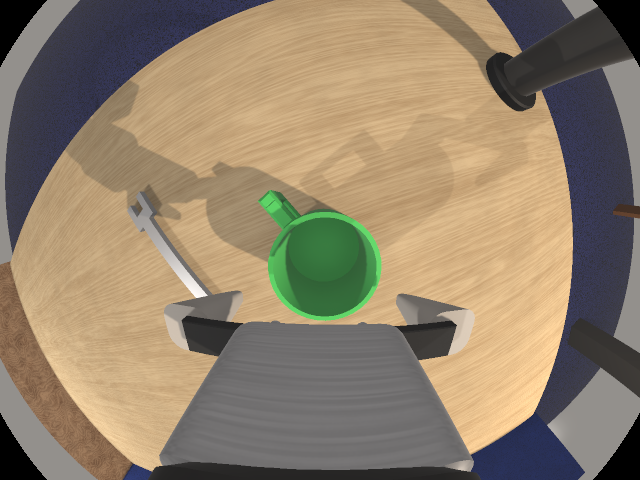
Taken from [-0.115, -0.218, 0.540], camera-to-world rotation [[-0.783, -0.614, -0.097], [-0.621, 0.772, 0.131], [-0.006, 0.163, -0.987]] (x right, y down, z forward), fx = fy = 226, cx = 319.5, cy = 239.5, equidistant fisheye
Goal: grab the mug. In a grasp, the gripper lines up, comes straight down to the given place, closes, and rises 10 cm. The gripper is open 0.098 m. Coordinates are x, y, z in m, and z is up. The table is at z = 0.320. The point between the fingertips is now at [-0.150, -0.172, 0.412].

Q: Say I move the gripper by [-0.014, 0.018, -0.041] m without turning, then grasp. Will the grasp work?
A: No
